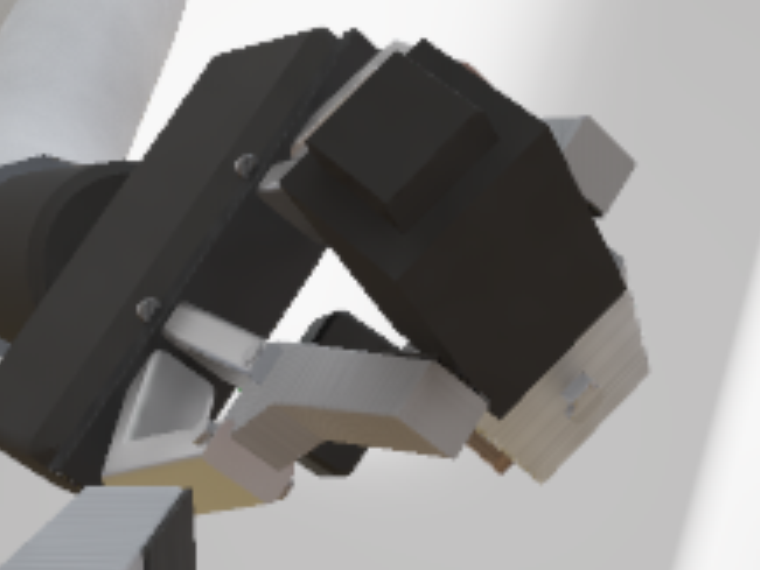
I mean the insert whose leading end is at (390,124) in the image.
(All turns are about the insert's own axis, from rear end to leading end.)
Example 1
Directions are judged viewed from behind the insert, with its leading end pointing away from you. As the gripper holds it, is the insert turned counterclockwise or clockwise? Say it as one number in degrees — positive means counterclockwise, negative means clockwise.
14
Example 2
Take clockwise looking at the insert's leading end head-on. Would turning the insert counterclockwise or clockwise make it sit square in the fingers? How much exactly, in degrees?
Counterclockwise, 14°
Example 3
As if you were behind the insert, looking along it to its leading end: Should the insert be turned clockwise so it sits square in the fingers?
Yes
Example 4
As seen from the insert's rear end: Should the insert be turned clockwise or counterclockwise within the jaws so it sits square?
Clockwise
